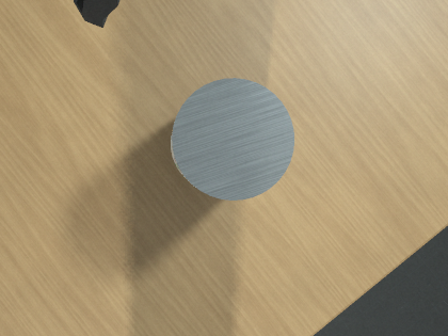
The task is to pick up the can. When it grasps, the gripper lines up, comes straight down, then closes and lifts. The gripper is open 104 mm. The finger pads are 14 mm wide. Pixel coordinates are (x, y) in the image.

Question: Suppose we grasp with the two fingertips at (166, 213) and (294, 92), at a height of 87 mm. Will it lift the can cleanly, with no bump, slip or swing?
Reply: Yes
